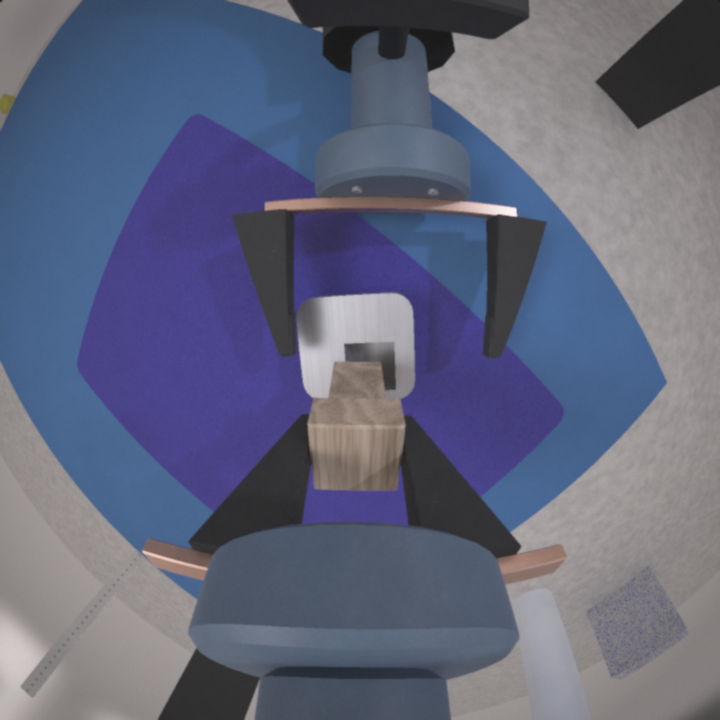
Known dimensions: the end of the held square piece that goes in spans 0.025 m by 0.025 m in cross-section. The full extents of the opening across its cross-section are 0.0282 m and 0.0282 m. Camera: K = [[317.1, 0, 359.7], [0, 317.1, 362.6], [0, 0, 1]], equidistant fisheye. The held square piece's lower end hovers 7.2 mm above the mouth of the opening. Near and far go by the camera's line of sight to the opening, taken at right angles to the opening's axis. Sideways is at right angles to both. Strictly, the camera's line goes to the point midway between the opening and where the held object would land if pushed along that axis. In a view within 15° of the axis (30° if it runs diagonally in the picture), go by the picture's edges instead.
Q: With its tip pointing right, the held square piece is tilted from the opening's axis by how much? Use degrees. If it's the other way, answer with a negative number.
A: -10.4
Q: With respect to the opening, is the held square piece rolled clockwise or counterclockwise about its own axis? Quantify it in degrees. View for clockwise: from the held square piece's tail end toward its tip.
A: 5.4 degrees clockwise
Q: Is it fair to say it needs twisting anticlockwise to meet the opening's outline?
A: Yes
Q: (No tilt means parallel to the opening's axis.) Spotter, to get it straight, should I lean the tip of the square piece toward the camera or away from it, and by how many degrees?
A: Away from the camera, 8.1°
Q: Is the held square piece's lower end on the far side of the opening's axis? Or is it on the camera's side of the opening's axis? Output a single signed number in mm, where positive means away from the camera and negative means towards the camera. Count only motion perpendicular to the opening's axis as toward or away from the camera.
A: 8.8
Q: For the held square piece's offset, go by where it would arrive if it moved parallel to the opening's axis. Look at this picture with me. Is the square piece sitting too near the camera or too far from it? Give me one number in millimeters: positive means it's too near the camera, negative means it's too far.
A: -8.8 mm
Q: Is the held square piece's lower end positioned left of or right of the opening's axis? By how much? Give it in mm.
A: 3.7 mm left
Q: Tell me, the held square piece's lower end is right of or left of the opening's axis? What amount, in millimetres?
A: 3.7 mm left
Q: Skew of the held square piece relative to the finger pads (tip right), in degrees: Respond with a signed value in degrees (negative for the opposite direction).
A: 0.0
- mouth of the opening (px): [370, 367]
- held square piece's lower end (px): [357, 382]
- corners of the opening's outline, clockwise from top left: [343, 343], [394, 341], [396, 390], [347, 391]
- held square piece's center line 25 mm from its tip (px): [356, 407]
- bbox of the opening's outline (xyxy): [343, 341, 396, 391]
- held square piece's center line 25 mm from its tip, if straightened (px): [350, 398]
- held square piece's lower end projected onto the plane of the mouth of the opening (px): [358, 378]
